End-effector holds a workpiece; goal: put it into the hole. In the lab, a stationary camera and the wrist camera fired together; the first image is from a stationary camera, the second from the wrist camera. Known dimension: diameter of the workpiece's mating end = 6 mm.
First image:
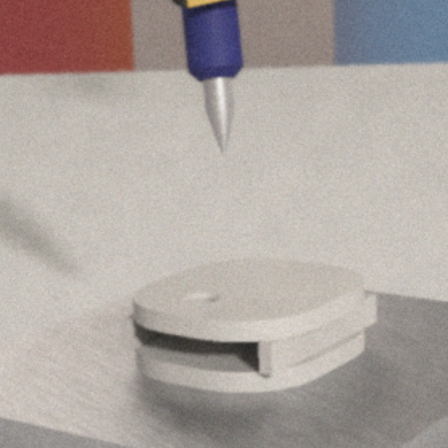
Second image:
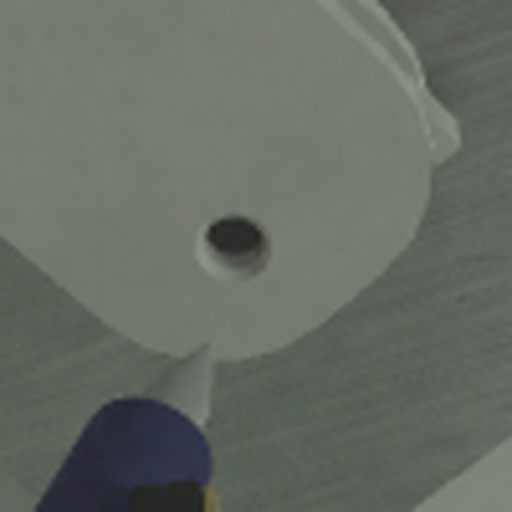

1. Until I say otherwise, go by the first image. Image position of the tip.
x=224, y=153
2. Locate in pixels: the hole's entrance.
x=201, y=297
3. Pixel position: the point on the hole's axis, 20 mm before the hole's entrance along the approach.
x=198, y=204
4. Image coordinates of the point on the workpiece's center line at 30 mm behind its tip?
x=209, y=7
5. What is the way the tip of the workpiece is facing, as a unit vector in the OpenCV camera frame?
[0.10, 0.99, 0.04]
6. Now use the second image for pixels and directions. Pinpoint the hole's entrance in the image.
x=233, y=247
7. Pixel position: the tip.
x=207, y=347
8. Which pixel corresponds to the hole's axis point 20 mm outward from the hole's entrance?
x=222, y=345
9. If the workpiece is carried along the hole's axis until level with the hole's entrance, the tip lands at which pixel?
x=226, y=197
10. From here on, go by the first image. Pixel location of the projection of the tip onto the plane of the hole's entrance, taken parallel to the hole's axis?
x=228, y=294
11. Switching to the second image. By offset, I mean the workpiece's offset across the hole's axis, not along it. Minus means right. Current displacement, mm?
1.3 mm
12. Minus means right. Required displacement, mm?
-1.3 mm
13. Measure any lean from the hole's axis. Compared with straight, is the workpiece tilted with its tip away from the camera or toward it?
It's tilted with its tip toward the camera.
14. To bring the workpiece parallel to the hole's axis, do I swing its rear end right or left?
right
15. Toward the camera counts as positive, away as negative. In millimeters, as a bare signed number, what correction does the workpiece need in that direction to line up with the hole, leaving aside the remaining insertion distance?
-5.8
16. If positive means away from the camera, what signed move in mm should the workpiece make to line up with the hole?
+5.8 mm
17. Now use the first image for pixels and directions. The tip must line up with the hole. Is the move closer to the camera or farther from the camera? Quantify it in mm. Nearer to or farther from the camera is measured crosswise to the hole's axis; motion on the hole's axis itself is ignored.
closer, 1.6 mm
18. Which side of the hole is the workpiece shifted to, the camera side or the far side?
The far side, 1.6 mm.
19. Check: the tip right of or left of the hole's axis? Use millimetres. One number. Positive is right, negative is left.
5.7
